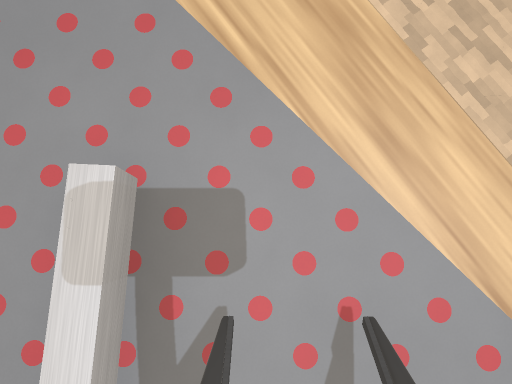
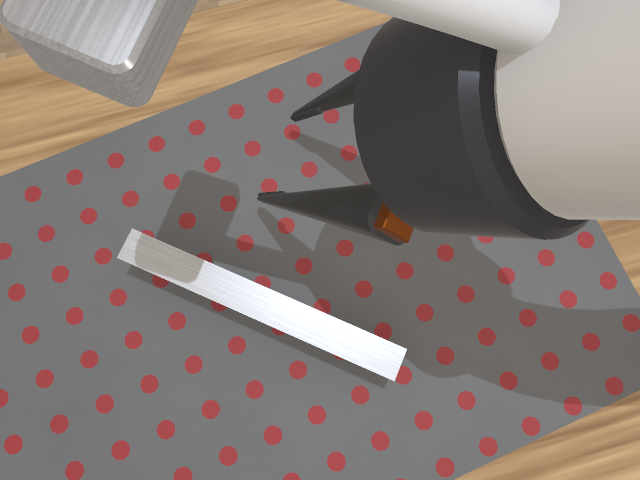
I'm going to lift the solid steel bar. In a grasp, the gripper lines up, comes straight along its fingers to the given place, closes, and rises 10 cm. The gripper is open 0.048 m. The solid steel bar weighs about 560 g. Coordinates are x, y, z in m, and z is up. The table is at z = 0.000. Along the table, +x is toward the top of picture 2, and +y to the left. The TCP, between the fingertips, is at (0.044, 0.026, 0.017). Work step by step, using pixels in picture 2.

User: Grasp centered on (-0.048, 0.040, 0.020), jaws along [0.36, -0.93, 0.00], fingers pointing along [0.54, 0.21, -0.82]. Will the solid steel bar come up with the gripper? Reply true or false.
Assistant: Open fingertips: (206, 332) and (290, 300)
Their height above the table: 0.020 m
Way in: a finger hits the solid steel bar at (294, 308).
Answer: false
